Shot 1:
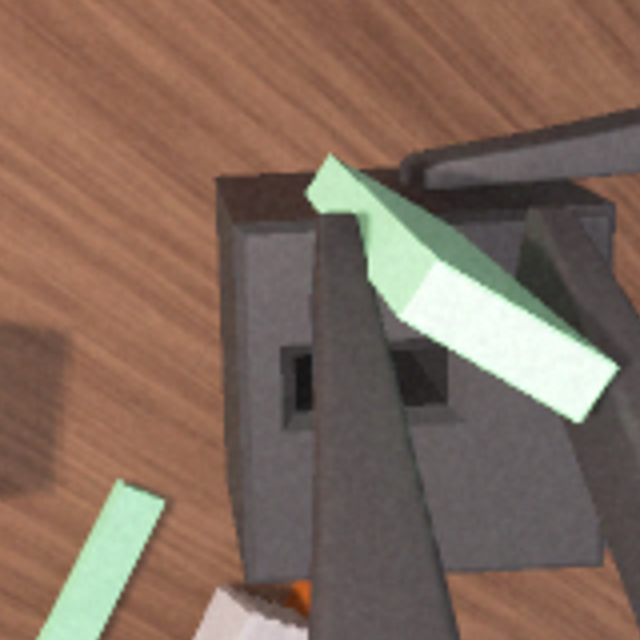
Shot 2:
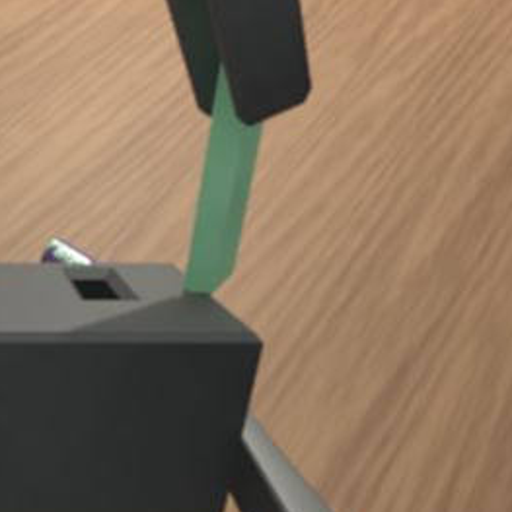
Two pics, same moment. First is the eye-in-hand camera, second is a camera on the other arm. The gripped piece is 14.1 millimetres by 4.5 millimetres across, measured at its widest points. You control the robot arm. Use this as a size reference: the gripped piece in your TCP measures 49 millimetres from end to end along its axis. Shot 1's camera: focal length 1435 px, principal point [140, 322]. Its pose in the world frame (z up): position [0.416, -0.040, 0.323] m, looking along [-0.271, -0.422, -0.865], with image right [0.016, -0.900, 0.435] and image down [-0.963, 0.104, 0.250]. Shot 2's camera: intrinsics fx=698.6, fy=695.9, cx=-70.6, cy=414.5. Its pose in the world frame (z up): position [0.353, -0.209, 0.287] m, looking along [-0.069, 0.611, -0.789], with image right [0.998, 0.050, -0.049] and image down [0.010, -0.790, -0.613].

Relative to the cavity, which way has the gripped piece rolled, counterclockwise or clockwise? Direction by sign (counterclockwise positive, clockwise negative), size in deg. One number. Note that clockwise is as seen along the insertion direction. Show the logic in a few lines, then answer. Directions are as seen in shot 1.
Across its tip, its midline runs from [366, 229] to [390, 190]
Matched to the cavity, that would run from [378, 232] to [378, 187]
So it's rolled about 33° clockwise
Answer: -33
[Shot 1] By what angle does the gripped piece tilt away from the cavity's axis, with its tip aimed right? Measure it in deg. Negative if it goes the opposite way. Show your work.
Tip at [378, 209]
30 mm back along its center line: [446, 278]
If it were straight, that would be at [444, 278]
The difference has a component of 2.1 px right
At about 12.98 px/mm, that's 2.1 / 12.98 = 0.2 mm
Its rear end leans asin(0.2 / 30) = 0° that way
Answer: 0
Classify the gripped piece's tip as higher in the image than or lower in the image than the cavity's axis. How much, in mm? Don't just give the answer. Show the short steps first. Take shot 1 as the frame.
Tip at [378, 209], cavity at [374, 384]
Gap along the axis ≈ 0.2 mm
Pushed straight in, it lands at [378, 209]
Its miss has a component of 175.2 px up in the image
Scale that way ≈ 9.92 px/mm
Offset = 175.2 / 9.92 = 17.7 mm
Answer: higher, 17.7 mm
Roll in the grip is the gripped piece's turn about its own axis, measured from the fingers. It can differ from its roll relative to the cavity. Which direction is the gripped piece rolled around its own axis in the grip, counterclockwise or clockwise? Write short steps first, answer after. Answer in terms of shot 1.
Across its tip, its midline runs from [366, 229] to [390, 190]
Square in the fingers, that would run from [377, 232] to [378, 186]
So it's rolled about 31° clockwise
Answer: clockwise
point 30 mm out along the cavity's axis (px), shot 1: [436, 494]
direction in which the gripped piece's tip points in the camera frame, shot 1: [-0.01, -0.25, 0.97]
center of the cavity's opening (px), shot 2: [97, 282]
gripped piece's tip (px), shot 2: [208, 282]
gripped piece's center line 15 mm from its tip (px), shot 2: [226, 185]
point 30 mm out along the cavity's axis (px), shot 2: [120, 76]
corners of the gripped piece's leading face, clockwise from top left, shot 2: [182, 291], [205, 270], [233, 274], [212, 296]
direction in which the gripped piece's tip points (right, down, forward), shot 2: [0.00, 0.89, 0.46]
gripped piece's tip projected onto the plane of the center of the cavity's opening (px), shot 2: [208, 283]
